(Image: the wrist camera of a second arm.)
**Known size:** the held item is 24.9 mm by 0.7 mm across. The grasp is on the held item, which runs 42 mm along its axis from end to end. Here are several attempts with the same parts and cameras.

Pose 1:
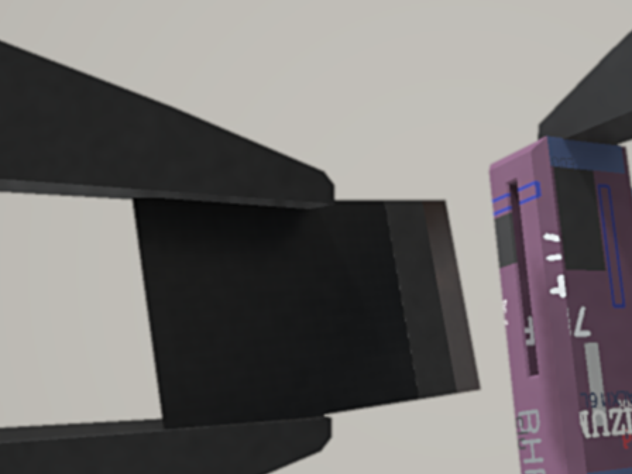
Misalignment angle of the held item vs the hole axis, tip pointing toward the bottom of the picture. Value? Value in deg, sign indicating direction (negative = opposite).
-4

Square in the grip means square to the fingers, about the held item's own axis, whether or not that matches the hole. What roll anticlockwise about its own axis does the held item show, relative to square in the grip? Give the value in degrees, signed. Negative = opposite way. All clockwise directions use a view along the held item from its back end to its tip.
12

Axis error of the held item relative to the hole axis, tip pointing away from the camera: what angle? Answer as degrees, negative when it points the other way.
7

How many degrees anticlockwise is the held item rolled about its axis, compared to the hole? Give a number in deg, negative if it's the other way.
1

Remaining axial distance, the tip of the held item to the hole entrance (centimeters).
0.91 cm

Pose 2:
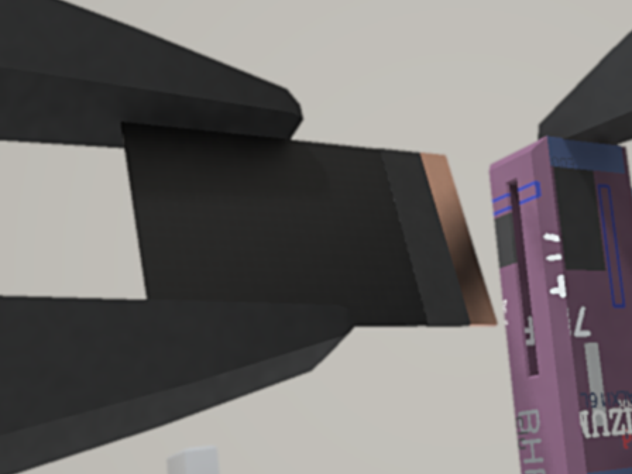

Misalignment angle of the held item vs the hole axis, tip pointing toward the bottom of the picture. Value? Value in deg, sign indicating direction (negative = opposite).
0

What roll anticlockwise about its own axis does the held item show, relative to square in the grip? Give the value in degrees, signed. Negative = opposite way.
0

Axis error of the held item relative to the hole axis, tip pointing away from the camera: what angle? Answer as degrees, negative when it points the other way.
0

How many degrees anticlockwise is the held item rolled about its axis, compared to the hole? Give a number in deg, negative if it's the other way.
18

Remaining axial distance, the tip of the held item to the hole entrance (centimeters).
0.94 cm

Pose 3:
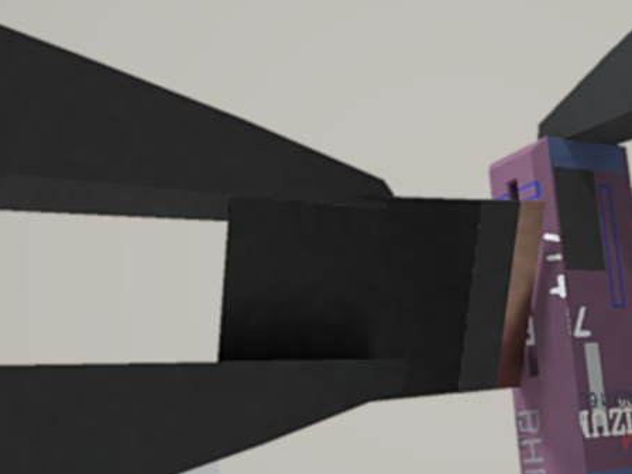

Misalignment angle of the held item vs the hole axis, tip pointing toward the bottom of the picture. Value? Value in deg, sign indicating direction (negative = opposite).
-2

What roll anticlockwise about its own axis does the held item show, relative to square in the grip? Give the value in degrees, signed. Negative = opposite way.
-25

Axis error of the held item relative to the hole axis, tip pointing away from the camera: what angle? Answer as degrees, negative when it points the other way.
0

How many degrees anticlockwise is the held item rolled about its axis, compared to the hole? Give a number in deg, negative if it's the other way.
-25

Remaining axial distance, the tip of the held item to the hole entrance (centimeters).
0.06 cm

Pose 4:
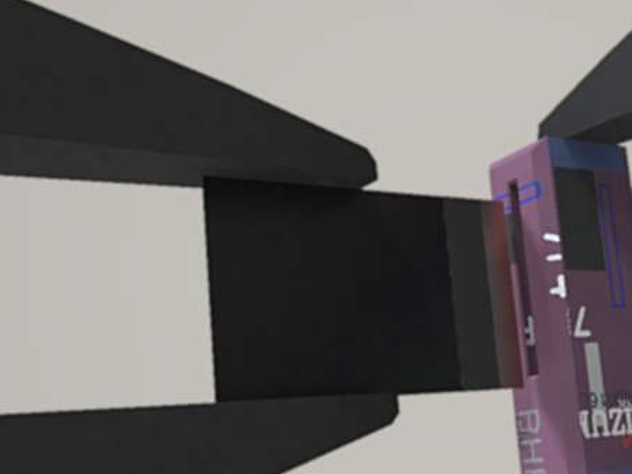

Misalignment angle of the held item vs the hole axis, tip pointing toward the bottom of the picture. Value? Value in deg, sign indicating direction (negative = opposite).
0

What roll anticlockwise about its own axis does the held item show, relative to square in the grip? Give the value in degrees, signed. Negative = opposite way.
0

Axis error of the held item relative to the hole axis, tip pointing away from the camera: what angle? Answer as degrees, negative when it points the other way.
3

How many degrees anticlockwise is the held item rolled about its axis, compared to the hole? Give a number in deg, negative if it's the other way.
0

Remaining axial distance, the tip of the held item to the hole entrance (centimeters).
0.19 cm

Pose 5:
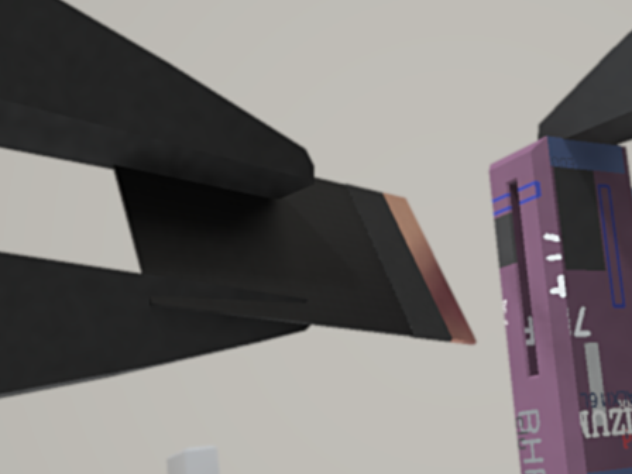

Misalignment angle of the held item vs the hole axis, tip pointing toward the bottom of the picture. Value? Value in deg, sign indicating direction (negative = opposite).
7

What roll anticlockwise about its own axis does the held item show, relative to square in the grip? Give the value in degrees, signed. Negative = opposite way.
31

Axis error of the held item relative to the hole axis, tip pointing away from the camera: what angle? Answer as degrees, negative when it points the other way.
8

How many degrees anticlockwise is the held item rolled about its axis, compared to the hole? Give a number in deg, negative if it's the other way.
31

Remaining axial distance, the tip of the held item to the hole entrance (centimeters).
1.19 cm

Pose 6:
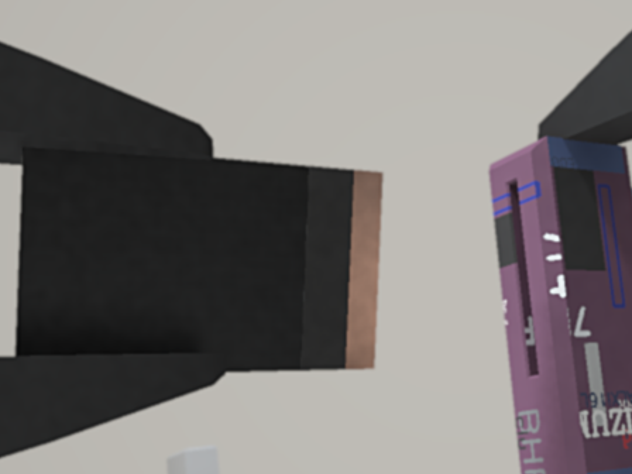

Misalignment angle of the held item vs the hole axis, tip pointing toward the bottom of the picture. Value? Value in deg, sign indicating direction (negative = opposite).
0

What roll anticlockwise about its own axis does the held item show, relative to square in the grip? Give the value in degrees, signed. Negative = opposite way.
-14

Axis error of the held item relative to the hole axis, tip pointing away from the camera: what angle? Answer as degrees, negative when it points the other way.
-3

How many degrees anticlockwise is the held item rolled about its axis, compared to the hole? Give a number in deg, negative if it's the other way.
-14

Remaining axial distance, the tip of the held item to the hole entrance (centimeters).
1.89 cm

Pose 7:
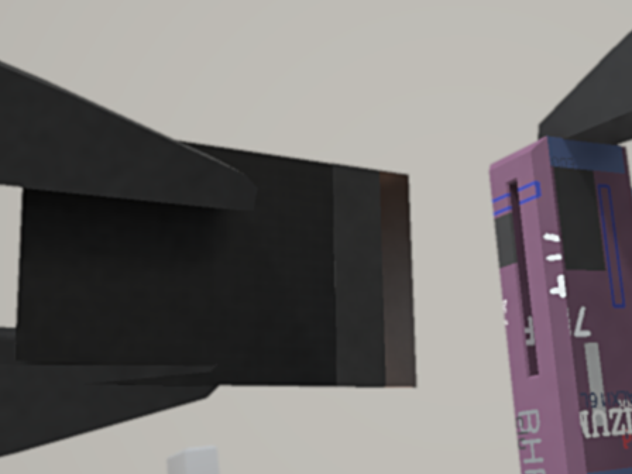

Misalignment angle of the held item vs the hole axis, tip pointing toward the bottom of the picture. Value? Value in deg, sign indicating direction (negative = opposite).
3

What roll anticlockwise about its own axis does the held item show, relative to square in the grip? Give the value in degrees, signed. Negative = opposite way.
27

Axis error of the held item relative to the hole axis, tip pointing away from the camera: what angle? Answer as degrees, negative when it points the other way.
0

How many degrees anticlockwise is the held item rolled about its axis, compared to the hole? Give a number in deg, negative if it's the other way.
-1

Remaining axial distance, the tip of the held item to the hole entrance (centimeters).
2.16 cm

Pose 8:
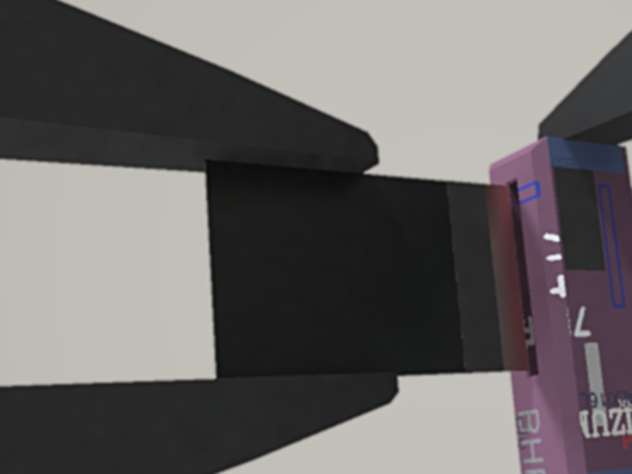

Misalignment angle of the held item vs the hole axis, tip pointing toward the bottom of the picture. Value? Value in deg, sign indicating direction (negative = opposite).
0

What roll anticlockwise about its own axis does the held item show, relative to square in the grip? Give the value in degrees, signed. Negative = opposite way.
0

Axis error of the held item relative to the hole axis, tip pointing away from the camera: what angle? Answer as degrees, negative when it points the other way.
0

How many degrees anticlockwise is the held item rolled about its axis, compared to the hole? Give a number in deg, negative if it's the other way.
0

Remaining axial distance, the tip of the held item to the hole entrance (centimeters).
0.08 cm
